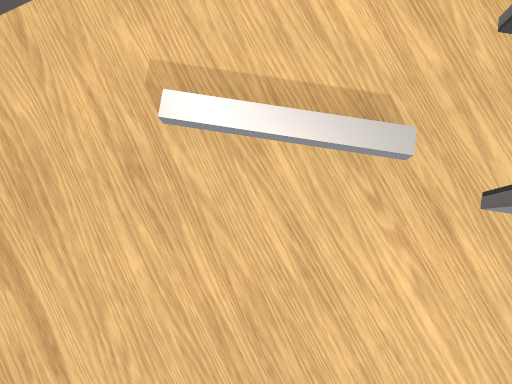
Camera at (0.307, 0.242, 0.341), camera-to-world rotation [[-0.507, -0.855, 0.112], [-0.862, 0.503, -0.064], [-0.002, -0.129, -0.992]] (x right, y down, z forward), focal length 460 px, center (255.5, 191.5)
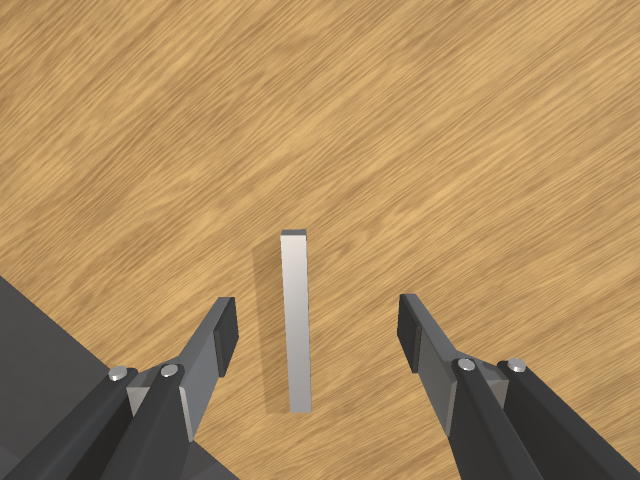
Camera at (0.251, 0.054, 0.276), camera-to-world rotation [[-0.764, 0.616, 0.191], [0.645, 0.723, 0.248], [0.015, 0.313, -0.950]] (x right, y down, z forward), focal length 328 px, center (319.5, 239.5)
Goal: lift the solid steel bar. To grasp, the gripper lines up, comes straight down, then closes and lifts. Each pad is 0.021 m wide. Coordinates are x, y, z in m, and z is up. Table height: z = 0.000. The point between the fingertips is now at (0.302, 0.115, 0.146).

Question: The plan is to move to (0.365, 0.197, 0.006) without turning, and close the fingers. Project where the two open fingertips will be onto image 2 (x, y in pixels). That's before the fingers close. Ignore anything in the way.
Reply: (283, 333) and (359, 332)

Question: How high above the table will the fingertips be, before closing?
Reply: 0.006 m

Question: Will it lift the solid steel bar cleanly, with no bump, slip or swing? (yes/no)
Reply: yes
